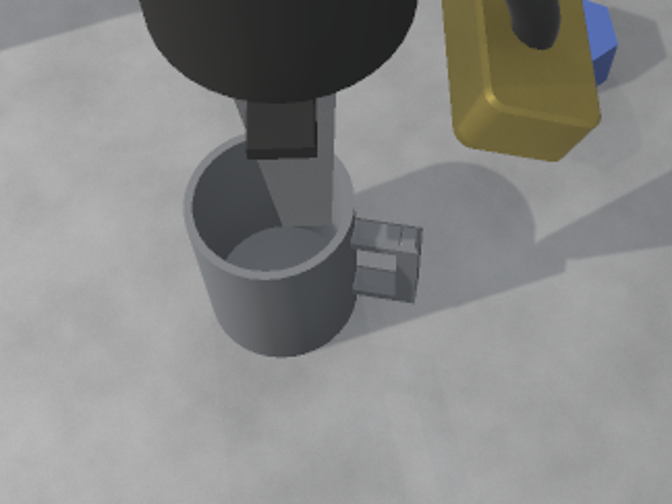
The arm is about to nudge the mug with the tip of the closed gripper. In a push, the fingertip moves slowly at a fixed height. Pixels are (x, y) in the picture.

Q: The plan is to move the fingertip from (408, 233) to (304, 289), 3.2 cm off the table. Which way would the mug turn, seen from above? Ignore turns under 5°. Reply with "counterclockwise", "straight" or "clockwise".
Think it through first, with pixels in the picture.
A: In the picture, it goes mostly left.
The center of mass is at (292, 256). Projected to the push's height, it's at (293, 261).
The push's line passes below the center of mass.
Pushing left, below the center of mass, turns it clockwise.
Answer: clockwise
